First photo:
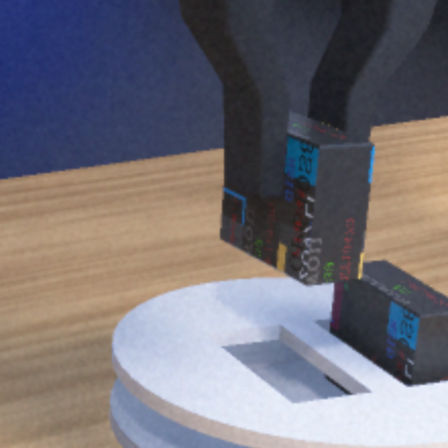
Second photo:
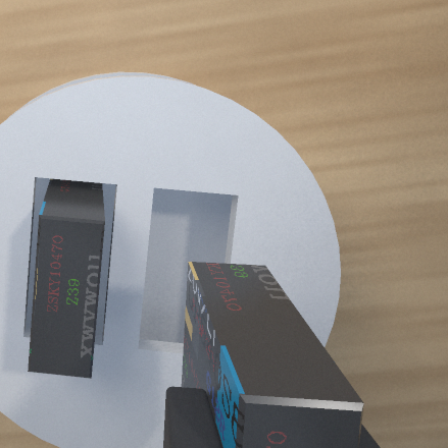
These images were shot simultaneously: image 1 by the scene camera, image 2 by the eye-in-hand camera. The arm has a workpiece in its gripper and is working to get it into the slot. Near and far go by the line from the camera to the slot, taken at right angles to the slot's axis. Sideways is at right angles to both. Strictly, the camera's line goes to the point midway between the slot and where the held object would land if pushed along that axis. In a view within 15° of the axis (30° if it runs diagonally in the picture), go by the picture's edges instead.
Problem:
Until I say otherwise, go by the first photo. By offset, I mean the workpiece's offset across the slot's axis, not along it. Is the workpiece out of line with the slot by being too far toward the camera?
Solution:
No
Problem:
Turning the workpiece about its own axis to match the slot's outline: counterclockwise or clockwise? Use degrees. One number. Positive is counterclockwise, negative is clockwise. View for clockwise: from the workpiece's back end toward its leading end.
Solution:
-3
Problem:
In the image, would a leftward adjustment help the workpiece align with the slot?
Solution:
No
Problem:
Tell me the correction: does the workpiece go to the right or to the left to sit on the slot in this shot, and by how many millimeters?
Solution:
To the right, 2 millimeters
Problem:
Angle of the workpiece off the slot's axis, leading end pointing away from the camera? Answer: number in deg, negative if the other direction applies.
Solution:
-2
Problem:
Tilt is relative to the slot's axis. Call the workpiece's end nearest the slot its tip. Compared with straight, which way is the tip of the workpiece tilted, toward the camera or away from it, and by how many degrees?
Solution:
Toward the camera, 2°
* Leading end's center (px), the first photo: [287, 260]
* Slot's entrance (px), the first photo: [286, 361]
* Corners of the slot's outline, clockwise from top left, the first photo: [204, 333], [280, 324], [373, 392], [292, 403]
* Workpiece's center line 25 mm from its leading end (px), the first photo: [298, 139]
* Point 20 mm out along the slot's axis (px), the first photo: [294, 271]
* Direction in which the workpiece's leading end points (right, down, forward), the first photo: [-0.08, 0.92, 0.39]
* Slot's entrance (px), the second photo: [187, 273]
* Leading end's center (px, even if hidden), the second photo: [219, 349]
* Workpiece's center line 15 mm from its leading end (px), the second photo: [250, 429]
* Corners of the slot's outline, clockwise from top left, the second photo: [153, 187], [238, 195], [219, 357], [138, 349]
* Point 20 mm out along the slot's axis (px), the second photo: [211, 333]
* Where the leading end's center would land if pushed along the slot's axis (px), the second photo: [190, 280]
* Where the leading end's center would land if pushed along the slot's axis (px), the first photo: [278, 359]
